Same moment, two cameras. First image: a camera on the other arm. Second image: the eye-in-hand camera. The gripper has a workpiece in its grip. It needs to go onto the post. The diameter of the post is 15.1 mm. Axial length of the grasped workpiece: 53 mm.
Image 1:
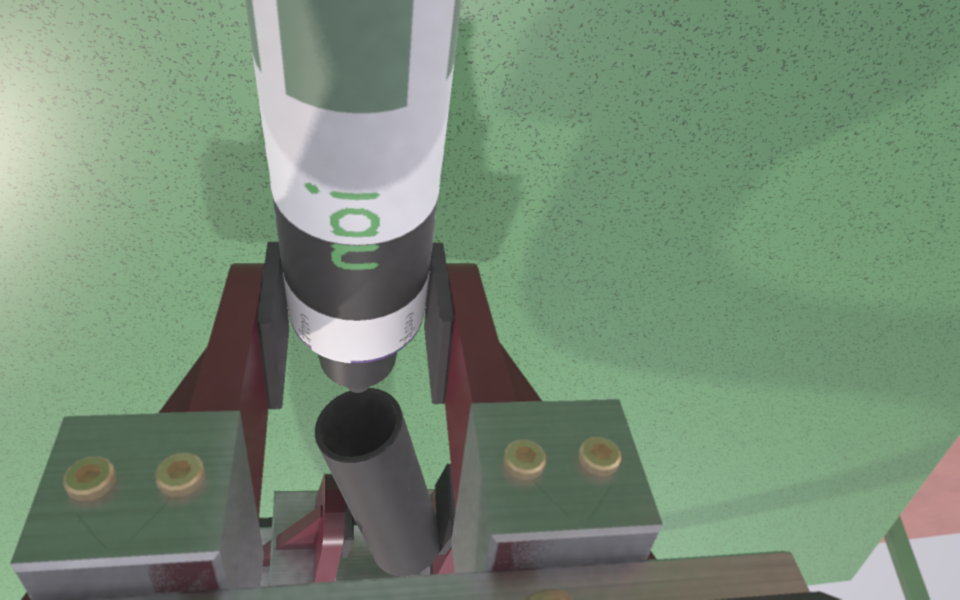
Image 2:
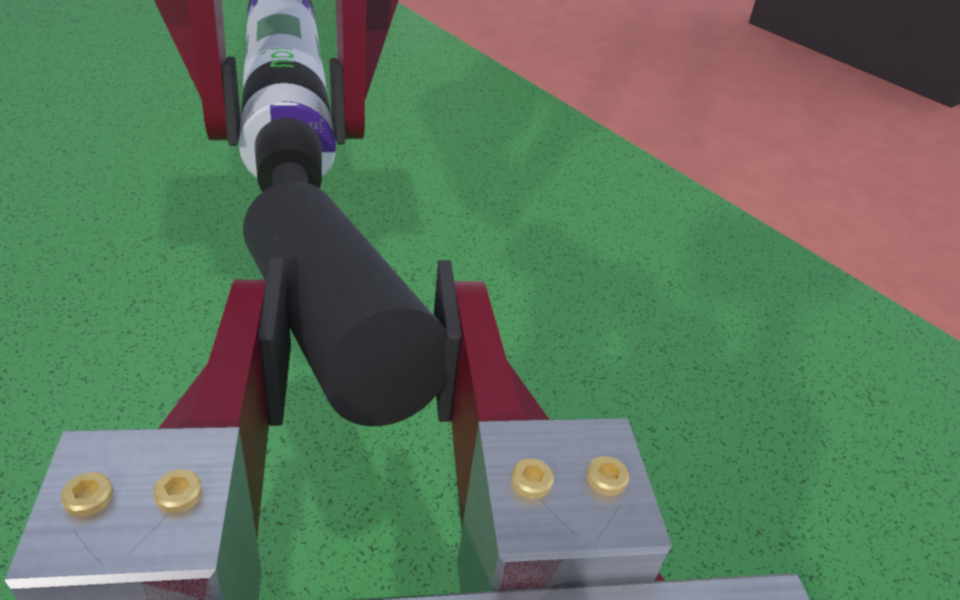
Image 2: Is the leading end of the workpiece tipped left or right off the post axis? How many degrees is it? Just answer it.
13 degrees left
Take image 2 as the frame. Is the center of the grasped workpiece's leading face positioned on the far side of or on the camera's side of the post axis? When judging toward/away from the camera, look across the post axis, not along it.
Camera's side
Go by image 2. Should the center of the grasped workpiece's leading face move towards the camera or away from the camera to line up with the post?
Away
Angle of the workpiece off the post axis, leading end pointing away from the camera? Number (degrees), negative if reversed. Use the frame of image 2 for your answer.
+9
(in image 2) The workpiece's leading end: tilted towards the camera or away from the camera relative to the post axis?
Away
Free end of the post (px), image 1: (358,382)
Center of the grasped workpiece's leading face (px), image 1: (358,422)
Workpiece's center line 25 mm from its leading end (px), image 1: (383,485)
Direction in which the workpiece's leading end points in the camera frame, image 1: [-0.11, -0.68, -0.72]
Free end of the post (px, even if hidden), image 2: (291,200)
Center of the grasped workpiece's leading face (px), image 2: (292,226)
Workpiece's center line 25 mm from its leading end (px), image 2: (329,281)
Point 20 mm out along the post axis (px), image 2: (293,253)
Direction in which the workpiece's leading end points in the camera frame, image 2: [-0.44, -0.43, 0.78]
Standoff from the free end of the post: 14 mm
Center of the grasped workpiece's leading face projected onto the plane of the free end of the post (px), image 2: (290,192)
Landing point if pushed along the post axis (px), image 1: (357,390)
